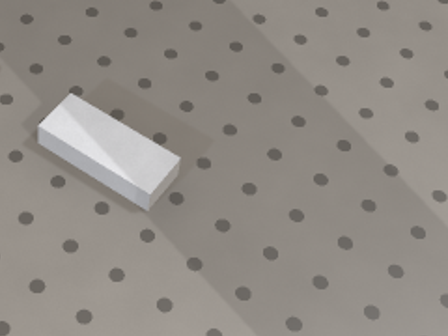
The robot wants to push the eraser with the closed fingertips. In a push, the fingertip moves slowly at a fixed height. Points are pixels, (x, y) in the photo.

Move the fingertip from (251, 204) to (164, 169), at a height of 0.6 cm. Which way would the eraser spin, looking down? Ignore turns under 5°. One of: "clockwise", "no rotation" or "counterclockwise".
no rotation
